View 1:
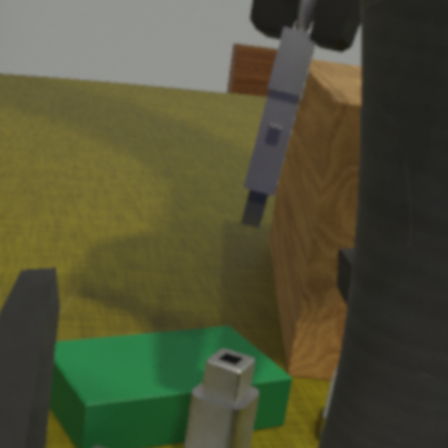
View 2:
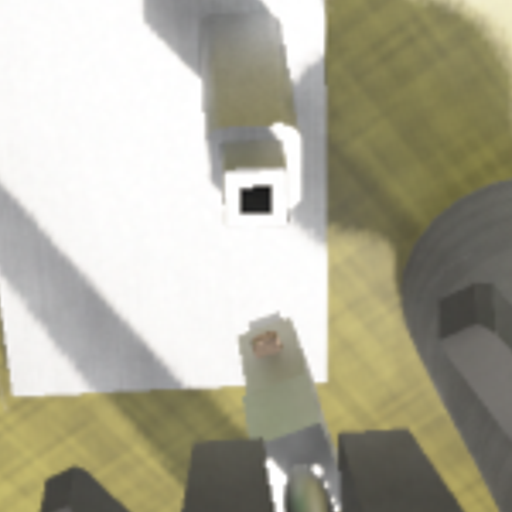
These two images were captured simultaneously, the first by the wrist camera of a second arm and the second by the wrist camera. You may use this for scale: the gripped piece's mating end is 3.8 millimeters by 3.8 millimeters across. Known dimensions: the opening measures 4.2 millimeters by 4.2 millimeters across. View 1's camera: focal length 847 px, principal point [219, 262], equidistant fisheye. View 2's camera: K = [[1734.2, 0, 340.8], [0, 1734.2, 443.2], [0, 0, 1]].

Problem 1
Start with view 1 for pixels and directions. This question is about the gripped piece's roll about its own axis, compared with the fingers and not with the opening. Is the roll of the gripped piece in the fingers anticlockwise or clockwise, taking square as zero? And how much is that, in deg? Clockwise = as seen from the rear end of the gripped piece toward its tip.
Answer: Can't tell exactly from this view: probably between 5.0 degrees clockwise and 24.0 degrees anticlockwise. A closer look or another angle would help.
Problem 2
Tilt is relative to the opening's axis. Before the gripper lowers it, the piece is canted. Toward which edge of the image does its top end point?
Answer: Right
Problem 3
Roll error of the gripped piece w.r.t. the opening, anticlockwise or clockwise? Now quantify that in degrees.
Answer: Can't tell exactly from this view: probably between 2.0 degrees clockwise and 27.0 degrees anticlockwise. I'd look again from closer, or from another side.
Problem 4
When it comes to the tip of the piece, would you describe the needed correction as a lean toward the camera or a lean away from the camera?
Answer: Away
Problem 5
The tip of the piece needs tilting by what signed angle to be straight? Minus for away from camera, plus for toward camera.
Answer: -12.1°
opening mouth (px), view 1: [230, 358]
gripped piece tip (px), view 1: [250, 225]
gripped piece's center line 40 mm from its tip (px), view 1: [301, 32]
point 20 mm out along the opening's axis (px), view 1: [244, 270]
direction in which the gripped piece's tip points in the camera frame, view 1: [-0.25, 0.96, 0.12]
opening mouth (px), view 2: [256, 200]
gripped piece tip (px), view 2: [269, 331]
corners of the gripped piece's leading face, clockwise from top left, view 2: [247, 321], [279, 310], [290, 340], [258, 352]
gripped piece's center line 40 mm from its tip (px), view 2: [302, 479]
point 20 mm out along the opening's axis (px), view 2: [264, 284]
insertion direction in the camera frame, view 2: [-0.09, -0.60, 0.80]
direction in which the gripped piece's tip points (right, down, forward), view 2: [-0.11, -0.39, 0.91]
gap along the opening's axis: 29.5 mm
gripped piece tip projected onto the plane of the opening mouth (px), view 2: [256, 201]
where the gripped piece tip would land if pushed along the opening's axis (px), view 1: [230, 359]
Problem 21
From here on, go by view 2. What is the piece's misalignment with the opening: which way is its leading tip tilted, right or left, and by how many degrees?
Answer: Left, 2.4 degrees
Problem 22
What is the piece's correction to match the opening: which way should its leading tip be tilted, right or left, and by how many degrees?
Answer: Right, 2.4 degrees
